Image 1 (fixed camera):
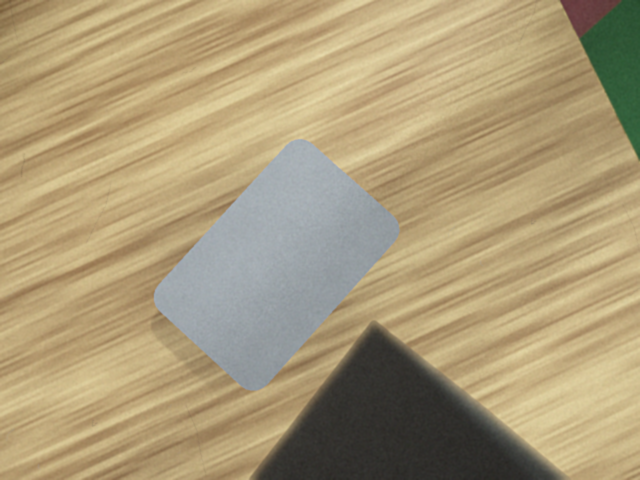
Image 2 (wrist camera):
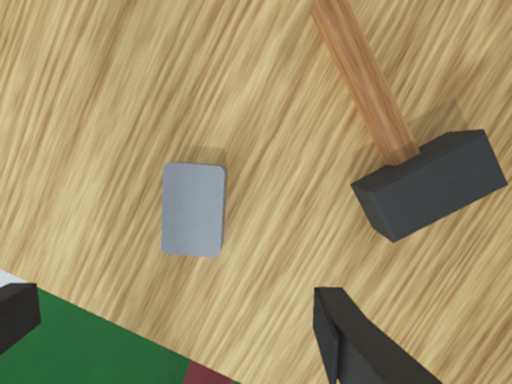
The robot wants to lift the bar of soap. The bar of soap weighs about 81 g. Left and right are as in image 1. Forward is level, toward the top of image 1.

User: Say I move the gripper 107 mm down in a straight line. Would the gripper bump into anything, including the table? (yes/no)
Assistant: no
